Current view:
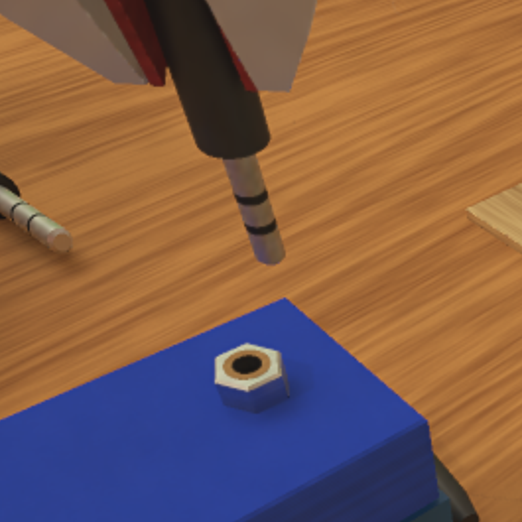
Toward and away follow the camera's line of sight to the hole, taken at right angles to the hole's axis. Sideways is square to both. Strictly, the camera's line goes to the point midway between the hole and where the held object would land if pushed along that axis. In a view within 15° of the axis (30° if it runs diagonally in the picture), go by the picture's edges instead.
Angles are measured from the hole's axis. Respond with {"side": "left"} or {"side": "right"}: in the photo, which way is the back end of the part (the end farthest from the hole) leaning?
{"side": "left"}

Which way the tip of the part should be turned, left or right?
It should be turned to the left.

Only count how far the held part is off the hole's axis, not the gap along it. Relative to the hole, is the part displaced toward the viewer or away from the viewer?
Toward the viewer

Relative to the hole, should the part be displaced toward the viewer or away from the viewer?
Away from the viewer

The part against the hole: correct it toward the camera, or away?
away

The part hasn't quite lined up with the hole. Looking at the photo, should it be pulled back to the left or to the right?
It should be pulled back to the left.

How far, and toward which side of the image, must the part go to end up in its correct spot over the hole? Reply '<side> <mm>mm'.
left 7mm

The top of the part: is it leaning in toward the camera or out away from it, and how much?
In toward the camera, 3 degrees

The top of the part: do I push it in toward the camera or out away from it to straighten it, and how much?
Out away from the camera, 3 degrees
